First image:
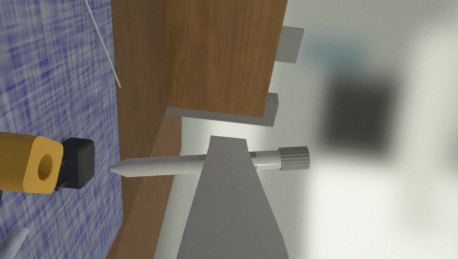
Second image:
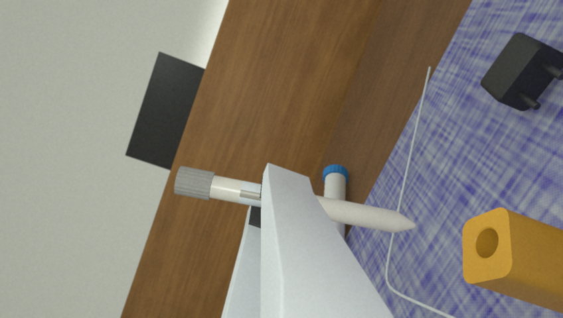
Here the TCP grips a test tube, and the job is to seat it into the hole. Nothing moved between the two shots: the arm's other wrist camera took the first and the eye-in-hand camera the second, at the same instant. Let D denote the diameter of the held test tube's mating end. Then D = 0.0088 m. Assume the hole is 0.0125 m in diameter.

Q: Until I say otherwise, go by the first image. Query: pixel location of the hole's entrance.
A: (46, 167)

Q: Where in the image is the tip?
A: (110, 168)

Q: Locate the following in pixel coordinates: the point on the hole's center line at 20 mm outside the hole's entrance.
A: (87, 171)

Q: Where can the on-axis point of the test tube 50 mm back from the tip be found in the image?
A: (214, 162)

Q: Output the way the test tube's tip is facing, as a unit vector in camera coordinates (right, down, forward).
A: [-1.00, 0.06, 0.02]

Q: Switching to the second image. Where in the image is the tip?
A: (414, 225)

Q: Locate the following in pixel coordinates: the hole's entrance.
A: (485, 242)

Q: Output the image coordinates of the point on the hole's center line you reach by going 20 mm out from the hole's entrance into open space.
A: (443, 227)

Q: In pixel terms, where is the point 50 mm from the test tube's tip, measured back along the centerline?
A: (291, 201)

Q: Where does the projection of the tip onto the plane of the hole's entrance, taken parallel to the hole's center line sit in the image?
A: (481, 248)

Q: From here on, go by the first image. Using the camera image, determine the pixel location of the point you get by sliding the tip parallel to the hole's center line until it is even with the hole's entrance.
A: (45, 161)

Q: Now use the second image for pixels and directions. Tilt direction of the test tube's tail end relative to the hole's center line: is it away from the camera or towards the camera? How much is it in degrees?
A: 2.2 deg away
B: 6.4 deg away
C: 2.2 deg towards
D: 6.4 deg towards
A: B

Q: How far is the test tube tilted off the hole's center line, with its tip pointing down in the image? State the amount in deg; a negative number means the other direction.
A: -7.8

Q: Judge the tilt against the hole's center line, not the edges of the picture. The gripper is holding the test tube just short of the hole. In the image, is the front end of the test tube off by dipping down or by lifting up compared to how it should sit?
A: up

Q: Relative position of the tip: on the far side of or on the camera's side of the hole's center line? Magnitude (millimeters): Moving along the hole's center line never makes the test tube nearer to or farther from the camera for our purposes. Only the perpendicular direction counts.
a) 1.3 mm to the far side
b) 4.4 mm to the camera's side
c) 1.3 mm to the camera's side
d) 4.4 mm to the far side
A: a

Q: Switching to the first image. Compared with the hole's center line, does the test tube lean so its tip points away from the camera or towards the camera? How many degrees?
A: Away, 3.5 deg

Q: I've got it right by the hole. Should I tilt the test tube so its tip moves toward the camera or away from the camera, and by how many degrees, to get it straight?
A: Tip toward the camera, 3.5°

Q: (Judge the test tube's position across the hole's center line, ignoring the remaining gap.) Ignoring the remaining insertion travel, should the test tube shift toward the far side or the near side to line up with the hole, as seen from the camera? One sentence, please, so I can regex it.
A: It should shift toward the far side.

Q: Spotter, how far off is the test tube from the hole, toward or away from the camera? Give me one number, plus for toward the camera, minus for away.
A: +1.9 mm
